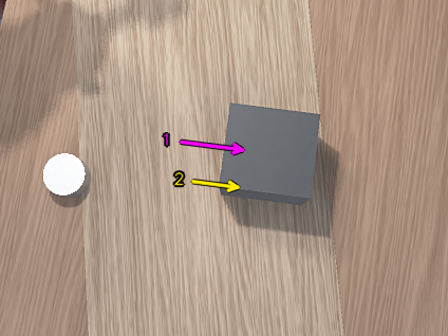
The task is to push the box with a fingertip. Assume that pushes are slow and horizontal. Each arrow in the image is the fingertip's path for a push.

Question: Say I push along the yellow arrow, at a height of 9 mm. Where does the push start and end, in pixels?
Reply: From [193, 181] to [237, 187]

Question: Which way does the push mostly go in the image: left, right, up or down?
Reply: right

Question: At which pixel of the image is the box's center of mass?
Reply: [267, 156]

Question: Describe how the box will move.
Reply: It slides, and turns counterclockwise by about 20° (seen from above).
